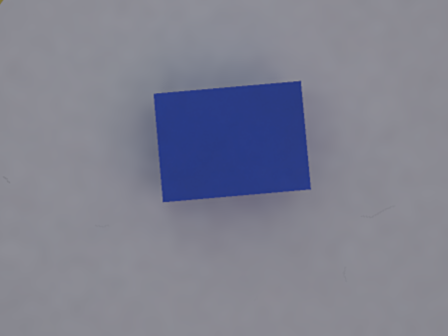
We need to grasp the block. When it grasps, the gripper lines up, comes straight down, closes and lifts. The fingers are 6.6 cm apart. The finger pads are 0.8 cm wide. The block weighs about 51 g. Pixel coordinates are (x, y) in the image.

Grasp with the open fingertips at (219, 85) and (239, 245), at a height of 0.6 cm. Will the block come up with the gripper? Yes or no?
Yes
